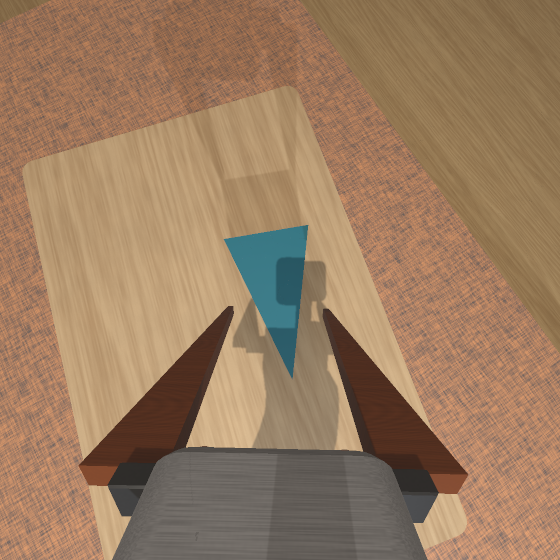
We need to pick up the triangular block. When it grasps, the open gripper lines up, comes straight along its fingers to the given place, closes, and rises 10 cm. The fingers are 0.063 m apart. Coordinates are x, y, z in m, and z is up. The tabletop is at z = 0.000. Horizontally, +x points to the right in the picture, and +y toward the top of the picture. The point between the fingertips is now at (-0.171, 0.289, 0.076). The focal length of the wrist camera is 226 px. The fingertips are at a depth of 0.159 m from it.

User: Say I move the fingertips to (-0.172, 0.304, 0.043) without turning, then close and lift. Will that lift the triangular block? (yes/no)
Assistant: no
